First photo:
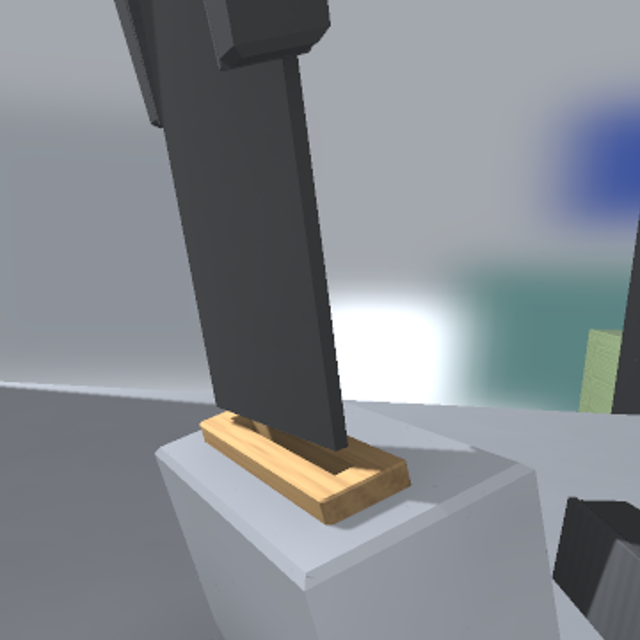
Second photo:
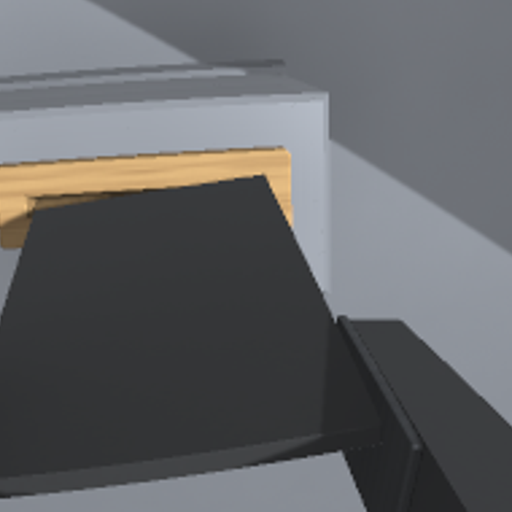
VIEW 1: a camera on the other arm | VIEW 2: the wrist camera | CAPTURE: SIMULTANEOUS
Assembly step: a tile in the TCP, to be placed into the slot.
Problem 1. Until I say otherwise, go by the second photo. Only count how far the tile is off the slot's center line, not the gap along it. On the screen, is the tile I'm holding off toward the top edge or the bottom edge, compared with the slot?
top
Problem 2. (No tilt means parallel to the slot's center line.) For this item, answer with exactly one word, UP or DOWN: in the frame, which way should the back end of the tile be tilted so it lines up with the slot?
UP
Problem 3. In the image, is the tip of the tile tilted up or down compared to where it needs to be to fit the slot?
up
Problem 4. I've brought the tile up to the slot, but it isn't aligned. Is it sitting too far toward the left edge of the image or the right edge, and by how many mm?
The right edge, 1 mm
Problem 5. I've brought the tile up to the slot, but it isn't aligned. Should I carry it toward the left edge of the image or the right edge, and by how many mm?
The left edge, 1 mm
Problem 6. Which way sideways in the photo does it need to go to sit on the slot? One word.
left
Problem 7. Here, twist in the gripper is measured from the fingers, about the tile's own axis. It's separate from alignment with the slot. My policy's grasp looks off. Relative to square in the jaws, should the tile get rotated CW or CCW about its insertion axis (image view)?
CW
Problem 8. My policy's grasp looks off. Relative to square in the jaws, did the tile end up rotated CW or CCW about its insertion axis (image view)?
CCW
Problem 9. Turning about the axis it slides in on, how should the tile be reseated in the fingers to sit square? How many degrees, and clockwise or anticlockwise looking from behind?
11 degrees clockwise
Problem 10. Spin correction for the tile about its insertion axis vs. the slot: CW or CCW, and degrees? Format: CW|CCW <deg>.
CW 6
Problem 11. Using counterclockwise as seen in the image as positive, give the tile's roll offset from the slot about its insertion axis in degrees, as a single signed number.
6
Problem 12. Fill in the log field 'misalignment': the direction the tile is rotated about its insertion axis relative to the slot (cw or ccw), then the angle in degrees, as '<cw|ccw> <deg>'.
ccw 6
